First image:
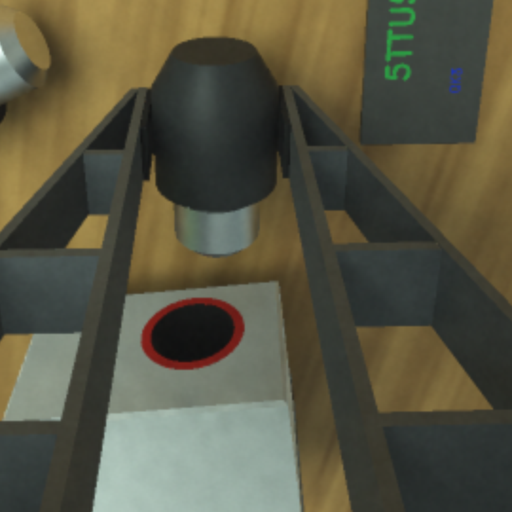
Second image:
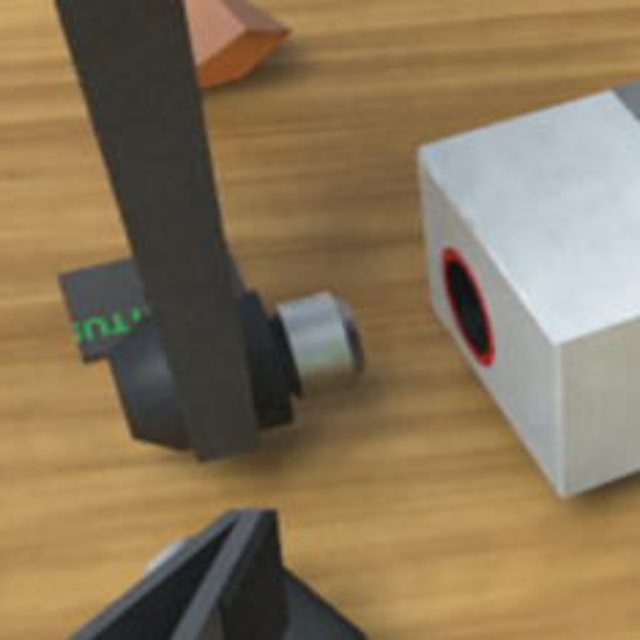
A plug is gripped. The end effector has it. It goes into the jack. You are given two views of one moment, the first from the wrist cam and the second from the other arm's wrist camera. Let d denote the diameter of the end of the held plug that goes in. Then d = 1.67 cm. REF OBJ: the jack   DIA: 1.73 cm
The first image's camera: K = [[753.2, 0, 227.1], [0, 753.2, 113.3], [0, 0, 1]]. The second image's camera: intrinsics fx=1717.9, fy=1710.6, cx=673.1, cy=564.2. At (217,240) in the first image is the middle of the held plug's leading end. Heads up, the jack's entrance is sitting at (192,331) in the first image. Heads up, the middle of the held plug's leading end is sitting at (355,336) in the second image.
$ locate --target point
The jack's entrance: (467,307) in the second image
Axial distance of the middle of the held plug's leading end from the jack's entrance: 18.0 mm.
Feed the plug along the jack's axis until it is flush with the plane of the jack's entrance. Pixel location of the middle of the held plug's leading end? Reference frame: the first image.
(228,311)

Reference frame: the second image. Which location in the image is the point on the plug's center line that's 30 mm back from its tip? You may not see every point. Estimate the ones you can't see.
(179,380)

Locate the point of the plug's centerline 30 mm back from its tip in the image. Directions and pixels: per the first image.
(215,102)

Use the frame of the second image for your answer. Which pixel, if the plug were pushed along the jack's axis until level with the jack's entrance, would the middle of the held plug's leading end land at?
(452,304)

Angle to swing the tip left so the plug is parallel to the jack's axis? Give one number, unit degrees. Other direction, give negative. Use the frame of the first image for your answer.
-7

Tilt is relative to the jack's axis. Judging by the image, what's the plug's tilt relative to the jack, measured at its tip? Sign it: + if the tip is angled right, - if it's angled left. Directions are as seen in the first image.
-7°

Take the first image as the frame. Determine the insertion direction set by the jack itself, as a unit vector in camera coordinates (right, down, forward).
[0.12, 0.90, 0.42]

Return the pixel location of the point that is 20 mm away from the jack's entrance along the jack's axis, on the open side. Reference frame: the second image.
(357,344)

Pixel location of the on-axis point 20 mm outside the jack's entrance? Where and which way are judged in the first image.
(177,250)

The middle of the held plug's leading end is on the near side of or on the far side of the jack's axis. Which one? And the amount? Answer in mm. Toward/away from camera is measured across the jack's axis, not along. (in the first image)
Far side, 4 mm

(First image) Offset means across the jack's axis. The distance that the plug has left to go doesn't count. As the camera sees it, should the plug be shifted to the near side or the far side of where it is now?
the near side

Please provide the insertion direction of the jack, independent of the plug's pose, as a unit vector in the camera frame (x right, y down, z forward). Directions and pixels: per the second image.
[0.88, -0.35, 0.33]

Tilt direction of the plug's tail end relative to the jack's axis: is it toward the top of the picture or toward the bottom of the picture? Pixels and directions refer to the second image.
Up

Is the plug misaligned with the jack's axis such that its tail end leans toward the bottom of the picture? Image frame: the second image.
No
